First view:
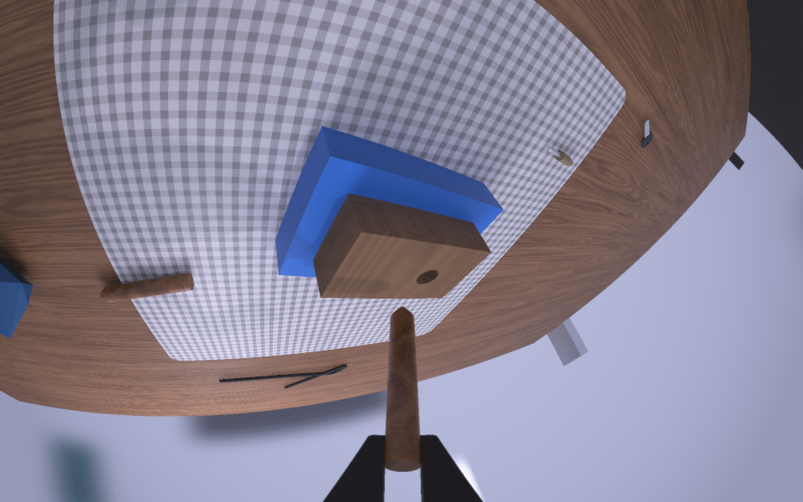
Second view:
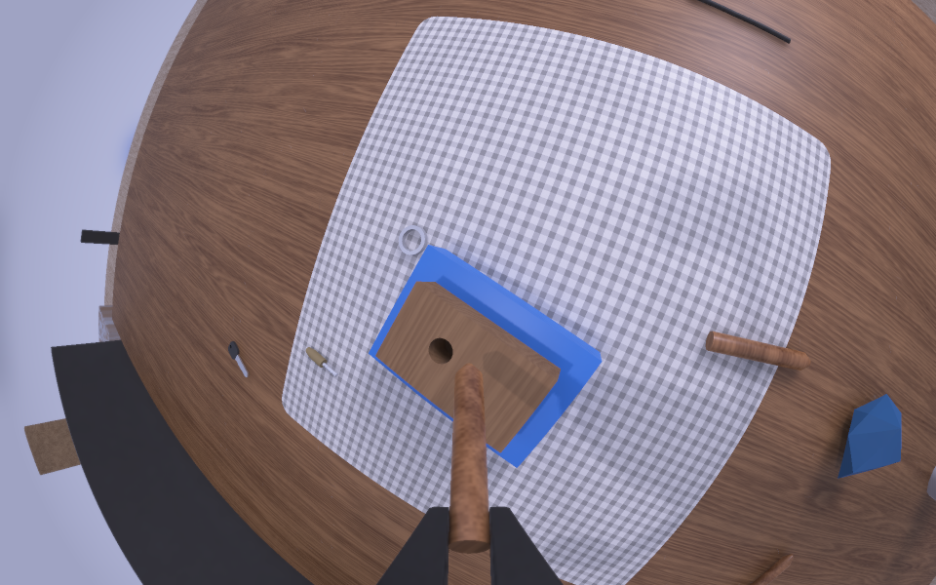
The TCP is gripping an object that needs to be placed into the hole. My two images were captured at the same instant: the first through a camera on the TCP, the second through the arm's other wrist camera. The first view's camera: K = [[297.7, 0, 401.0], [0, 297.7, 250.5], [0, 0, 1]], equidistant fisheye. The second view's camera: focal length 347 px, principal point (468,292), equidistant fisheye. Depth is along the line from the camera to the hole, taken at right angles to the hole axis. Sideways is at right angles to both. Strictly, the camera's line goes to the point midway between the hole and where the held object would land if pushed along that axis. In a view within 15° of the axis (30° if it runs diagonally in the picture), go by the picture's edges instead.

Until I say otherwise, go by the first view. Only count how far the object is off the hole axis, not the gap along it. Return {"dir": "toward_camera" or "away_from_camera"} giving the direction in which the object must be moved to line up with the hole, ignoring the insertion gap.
{"dir": "away_from_camera"}

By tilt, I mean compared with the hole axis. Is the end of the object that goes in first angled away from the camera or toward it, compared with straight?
away

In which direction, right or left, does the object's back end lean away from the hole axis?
left
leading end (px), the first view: (402,309)
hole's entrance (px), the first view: (427,277)
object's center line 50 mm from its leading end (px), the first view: (402,380)
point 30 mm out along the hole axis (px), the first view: (446,319)
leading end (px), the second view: (468,366)
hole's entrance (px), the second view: (440,351)
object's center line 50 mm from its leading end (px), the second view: (469,448)
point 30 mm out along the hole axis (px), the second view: (415,361)
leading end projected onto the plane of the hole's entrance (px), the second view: (479,359)
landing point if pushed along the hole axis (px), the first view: (392,284)

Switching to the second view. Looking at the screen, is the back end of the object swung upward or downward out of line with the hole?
downward

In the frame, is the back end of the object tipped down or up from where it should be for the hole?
down

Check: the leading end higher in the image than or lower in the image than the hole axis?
lower

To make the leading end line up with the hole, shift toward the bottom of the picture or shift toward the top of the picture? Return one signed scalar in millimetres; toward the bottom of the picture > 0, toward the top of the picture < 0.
-14.3
